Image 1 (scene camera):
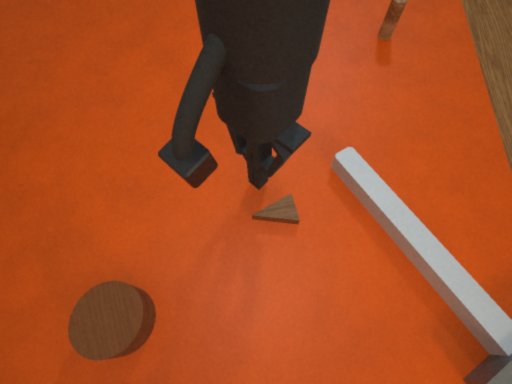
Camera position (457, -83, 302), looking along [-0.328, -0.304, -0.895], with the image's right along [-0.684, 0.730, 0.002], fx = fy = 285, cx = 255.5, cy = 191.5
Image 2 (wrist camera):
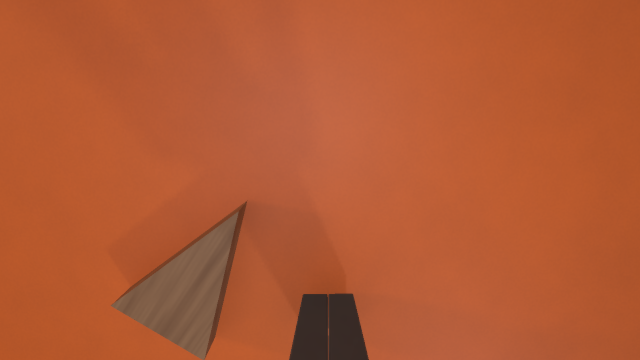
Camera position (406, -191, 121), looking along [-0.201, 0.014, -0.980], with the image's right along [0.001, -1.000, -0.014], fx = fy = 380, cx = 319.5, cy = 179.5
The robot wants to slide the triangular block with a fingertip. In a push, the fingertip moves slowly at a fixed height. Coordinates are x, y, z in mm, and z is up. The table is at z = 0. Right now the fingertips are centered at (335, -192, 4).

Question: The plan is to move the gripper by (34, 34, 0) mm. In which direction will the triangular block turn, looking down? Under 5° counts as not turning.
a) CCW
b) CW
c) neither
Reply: a
